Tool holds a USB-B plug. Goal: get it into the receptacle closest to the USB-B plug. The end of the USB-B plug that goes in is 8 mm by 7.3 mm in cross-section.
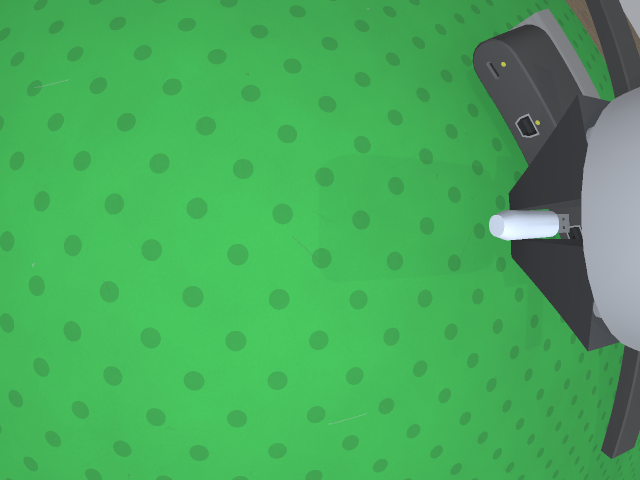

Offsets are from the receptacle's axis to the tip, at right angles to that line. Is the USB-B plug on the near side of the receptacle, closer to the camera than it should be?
Yes
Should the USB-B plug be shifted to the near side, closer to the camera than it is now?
No
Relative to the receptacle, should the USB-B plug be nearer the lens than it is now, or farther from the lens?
Farther
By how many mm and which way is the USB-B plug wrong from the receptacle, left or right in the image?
7.9 mm left
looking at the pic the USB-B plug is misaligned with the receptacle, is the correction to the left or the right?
to the right
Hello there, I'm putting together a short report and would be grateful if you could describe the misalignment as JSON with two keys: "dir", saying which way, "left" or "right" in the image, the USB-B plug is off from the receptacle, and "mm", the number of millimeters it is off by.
{"dir": "left", "mm": 7.9}
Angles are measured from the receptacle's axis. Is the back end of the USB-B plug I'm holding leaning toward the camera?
Yes.
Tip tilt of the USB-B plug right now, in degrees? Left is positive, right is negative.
-22°
